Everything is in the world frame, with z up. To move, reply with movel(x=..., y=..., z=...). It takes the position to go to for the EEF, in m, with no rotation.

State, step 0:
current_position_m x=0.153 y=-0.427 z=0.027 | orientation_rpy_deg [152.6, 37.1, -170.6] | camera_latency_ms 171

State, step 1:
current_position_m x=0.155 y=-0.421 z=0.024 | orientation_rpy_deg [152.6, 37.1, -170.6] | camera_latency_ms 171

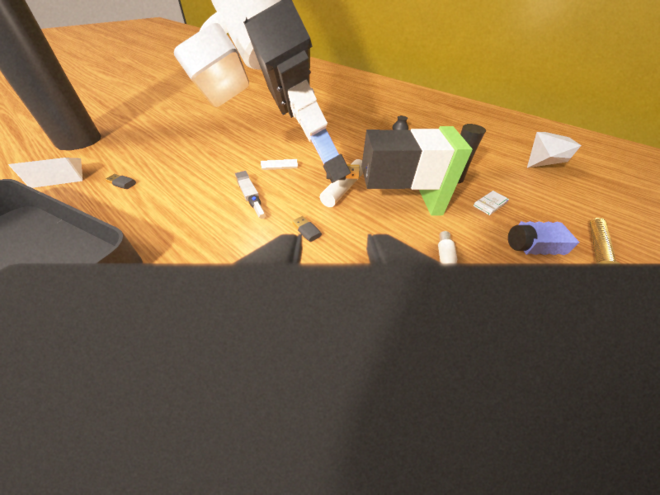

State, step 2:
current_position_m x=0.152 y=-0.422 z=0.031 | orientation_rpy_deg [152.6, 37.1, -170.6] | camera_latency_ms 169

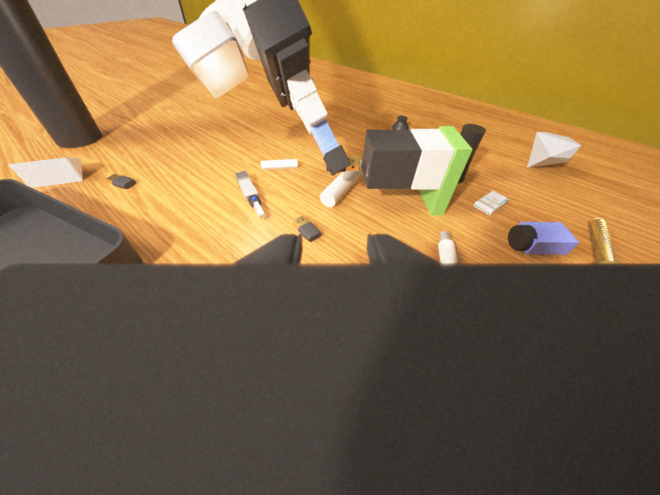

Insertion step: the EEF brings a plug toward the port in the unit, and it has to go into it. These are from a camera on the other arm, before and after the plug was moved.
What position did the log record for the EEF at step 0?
x=0.153 y=-0.427 z=0.027

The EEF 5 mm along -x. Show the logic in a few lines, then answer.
Now at x=0.152 y=-0.422 z=0.031
Move by x=-0.005 y=0.000 z=0.000
x: 0.152 - 0.005 = 0.147
y: -0.422 + 0.000 = -0.422
z: 0.031 + 0.000 = 0.031
So: movel(x=0.147, y=-0.422, z=0.031)
